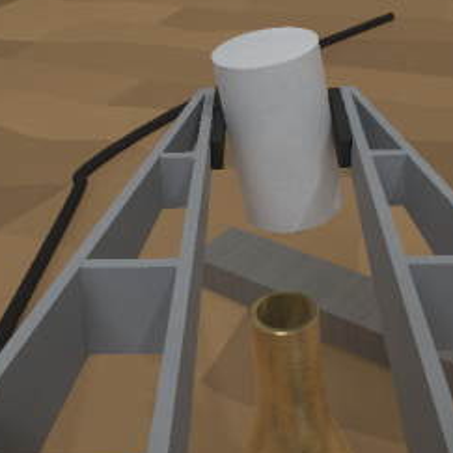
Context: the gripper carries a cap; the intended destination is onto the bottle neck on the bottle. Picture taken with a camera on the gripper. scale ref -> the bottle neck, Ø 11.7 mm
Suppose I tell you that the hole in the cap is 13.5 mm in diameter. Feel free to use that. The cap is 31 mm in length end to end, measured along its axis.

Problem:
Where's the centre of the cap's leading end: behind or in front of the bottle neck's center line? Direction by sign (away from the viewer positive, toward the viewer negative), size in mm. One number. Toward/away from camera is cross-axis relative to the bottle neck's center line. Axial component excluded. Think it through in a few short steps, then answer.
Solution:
Bottom at (294,205), bottle neck at (284,310)
Gap along the axis ≈ 11.4 mm
Pushed straight on, it lands at (298,259)
Its miss has a component of 49.8 px away from the viewer
Scale that way ≈ 3.38 px/mm
Offset = 49.8 / 3.38 = 14.7 mm
=> 14.7
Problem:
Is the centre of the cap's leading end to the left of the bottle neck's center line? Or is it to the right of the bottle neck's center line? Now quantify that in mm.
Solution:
right, 3.2 mm
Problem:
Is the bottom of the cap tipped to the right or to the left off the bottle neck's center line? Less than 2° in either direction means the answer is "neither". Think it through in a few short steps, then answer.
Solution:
Bottom at (294,205)
30 mm back along its center line: (265,51)
If it were straight, that would be at (283,49)
The difference has a component of 18.4 px to the left
At about 5.97 px/mm, that's 18.4 / 5.97 = 3.1 mm
Its top leans asin(3.1 / 30) = 6° that way, so its bottom points to the right
=> right
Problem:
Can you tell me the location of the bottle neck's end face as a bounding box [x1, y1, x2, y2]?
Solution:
[249, 289, 318, 333]
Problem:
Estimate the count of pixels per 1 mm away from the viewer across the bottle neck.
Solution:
3.7
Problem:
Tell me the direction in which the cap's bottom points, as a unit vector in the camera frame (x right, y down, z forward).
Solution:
[0.18, 0.92, 0.35]
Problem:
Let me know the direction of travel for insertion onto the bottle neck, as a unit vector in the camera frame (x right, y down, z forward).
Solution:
[0.08, 0.93, 0.35]
